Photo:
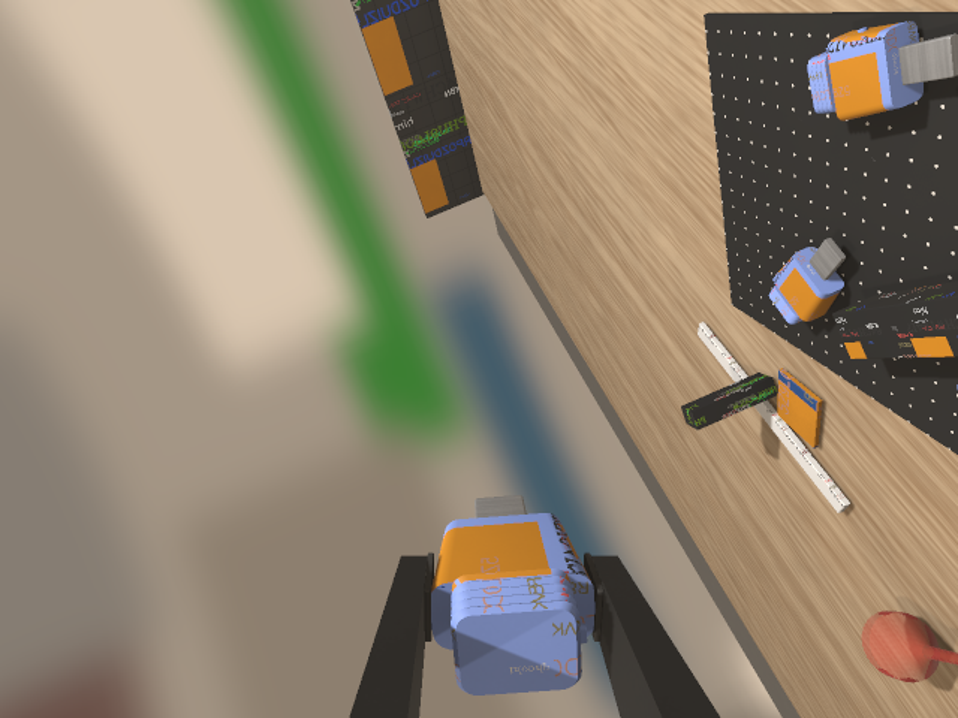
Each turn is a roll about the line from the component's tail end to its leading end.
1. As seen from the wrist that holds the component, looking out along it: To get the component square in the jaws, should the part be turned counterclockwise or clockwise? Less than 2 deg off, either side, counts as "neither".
clockwise
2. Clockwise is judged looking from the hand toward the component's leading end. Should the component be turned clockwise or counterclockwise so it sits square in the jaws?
clockwise
